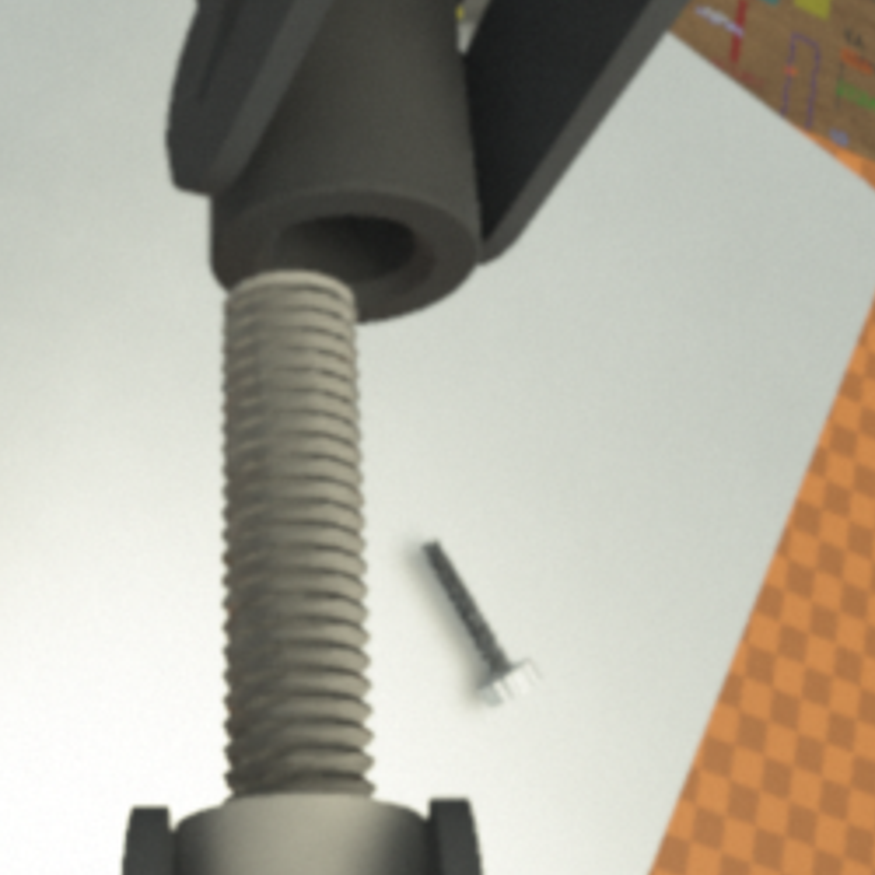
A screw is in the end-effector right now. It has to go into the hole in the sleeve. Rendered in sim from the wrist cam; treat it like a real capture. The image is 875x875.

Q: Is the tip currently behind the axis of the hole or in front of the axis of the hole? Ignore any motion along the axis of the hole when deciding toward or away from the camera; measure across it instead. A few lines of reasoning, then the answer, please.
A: Tip at (288,302), hole at (345,263)
Gap along the axis ≈ 5.0 mm
Pushed straight in, it lands at (287,254)
Its miss has a component of 11.8 px toward the viewer
Scale that way ≈ 5.71 px/mm
Offset = 11.8 / 5.71 = 2.1 mm
Answer: in front
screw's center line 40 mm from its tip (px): (298,765)
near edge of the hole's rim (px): (344,224)
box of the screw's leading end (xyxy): [223, 269, 353, 333]
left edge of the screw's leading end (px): (223,304)
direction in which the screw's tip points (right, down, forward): [-0.02, -0.85, 0.52]
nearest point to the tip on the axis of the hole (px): (347,311)
